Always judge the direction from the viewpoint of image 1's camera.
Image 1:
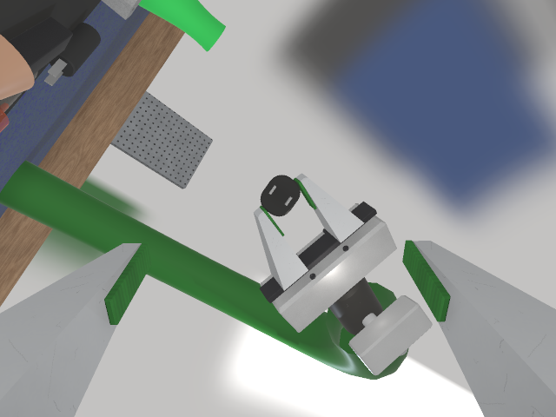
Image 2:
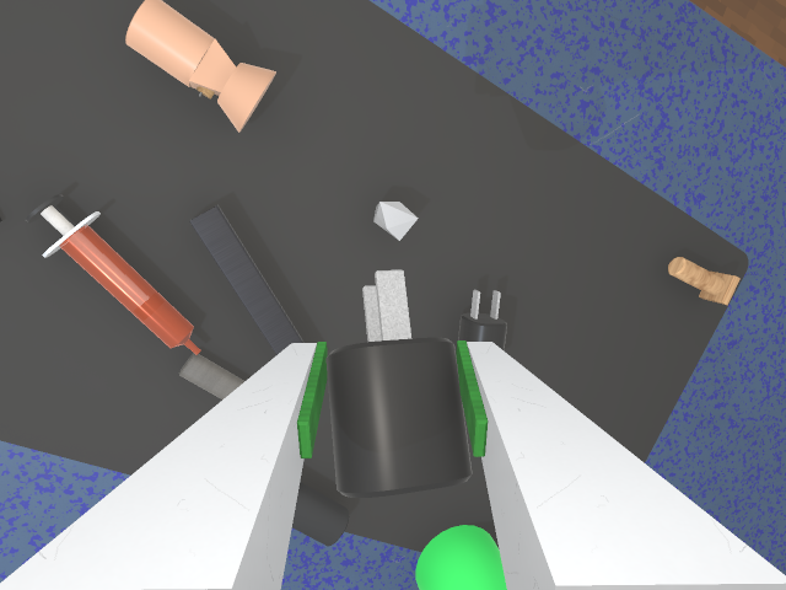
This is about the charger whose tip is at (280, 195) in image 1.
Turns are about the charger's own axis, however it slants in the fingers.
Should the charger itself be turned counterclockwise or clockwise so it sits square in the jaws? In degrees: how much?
Clockwise, 15.4°
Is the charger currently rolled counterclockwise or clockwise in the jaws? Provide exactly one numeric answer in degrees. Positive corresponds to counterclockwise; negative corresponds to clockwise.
+15.4
